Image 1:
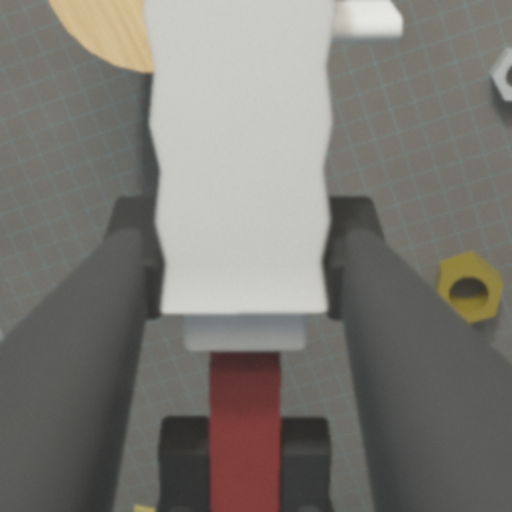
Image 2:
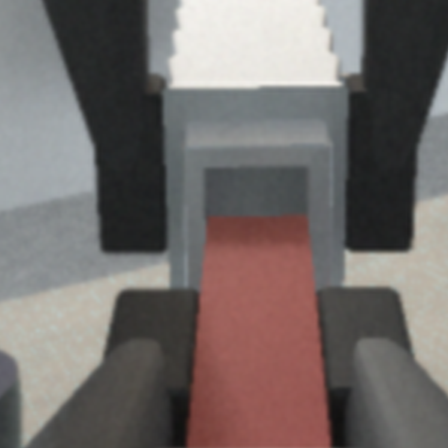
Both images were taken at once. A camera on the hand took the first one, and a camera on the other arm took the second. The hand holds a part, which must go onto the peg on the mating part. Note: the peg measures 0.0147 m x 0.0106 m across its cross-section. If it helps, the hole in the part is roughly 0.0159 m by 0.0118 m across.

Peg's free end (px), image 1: (245, 332)
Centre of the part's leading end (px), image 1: (245, 309)
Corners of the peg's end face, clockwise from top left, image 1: (223, 312), (267, 312), (268, 354), (221, 353)
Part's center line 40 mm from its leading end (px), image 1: (241, 44)
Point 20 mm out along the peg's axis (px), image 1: (245, 214)
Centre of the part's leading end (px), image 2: (257, 233)
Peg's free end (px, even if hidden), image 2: (257, 272)
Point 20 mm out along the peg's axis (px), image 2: (257, 204)
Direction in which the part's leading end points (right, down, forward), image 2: [0.02, 0.42, -0.91]
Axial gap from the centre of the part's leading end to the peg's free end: 5 mm
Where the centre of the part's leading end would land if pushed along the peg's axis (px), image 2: (257, 253)
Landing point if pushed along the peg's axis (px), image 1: (245, 340)

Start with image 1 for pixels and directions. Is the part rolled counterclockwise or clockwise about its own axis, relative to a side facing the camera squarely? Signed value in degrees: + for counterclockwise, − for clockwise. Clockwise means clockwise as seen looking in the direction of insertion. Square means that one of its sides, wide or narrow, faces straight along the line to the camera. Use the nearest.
0

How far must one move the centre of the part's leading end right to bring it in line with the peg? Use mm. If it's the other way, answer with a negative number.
0

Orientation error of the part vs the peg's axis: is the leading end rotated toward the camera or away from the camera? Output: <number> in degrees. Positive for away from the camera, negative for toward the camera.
0

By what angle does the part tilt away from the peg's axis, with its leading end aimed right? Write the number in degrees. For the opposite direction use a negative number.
+1

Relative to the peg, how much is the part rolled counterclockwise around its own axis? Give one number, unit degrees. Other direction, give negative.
0

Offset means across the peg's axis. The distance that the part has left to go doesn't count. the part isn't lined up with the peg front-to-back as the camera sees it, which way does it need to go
back, away from the camera
